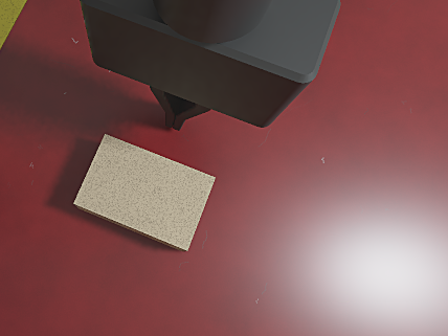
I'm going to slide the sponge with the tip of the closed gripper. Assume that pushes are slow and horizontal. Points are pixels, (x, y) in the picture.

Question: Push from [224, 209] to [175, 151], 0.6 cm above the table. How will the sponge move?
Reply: It slides, and turns counterclockwise by about 40° (seen from above).
